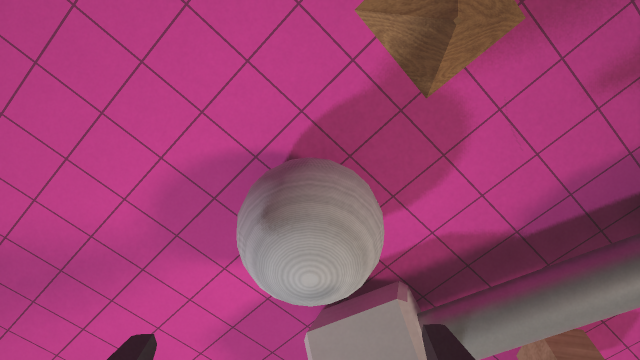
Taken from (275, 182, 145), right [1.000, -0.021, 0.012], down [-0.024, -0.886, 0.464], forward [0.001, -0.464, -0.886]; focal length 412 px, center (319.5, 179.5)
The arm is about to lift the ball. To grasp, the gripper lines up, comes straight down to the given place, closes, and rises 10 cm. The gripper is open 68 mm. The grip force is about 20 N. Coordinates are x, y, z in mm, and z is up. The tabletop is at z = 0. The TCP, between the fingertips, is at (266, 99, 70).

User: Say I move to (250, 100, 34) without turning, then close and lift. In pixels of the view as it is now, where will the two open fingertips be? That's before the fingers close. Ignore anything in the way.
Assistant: (143, 248) and (348, 240)

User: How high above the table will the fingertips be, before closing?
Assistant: 34 mm

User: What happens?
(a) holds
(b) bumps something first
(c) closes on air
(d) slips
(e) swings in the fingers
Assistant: b
